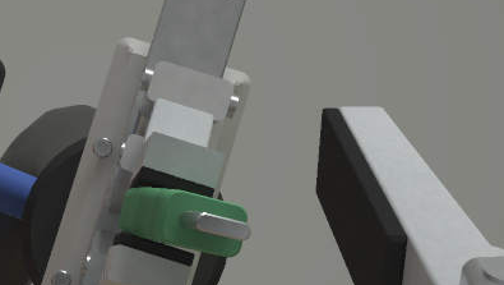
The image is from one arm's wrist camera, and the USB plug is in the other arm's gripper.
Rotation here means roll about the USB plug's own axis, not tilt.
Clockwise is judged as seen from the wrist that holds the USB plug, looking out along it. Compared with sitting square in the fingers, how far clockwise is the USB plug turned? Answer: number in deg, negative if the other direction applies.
4
